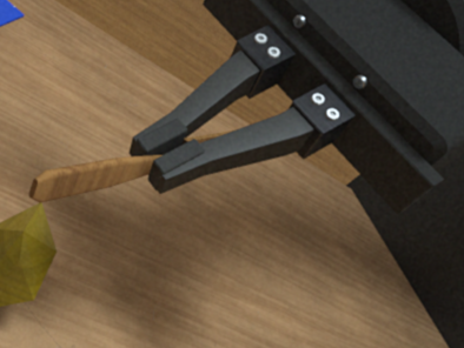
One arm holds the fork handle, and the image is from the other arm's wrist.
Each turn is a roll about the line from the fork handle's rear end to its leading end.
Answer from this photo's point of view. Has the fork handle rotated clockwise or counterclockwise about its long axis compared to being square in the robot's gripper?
counterclockwise
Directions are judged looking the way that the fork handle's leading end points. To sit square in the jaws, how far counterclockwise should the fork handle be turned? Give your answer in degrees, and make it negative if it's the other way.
+16
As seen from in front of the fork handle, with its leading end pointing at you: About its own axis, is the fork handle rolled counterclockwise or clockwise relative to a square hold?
counterclockwise
